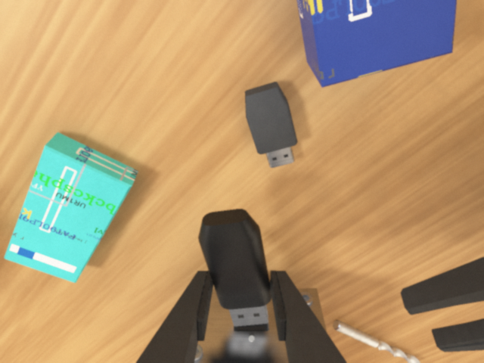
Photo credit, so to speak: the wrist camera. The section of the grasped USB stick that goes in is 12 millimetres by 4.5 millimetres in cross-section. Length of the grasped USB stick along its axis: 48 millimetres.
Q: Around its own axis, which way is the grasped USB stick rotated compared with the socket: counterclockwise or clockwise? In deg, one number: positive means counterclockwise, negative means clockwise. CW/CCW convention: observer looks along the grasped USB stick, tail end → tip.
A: -0.7
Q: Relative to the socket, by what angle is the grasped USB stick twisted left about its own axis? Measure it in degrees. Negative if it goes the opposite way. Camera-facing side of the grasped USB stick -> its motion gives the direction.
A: 0.7
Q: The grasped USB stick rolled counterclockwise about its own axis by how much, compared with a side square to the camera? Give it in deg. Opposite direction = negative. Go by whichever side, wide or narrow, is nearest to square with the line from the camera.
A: -11.9
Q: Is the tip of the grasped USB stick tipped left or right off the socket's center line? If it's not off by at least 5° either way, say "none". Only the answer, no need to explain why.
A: right
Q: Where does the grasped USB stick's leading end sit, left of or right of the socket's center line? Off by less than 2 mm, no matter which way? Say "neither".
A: neither
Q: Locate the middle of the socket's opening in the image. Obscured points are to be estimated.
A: (251, 324)
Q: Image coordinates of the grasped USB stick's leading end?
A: (251, 319)
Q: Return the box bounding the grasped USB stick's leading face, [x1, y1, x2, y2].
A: [233, 311, 268, 326]
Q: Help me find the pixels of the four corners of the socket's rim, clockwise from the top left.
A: (233, 318), (268, 318), (269, 331), (233, 331)
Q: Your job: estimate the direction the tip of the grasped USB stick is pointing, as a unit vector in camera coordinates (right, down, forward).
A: [0.16, 0.81, 0.57]
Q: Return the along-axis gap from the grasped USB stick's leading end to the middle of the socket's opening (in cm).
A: 0.33 cm
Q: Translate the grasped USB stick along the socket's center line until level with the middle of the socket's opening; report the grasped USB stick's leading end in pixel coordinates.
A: (250, 324)
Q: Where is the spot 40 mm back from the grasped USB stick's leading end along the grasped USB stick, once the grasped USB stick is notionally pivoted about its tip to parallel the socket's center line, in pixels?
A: (253, 236)
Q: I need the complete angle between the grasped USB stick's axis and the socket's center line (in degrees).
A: 9.4°
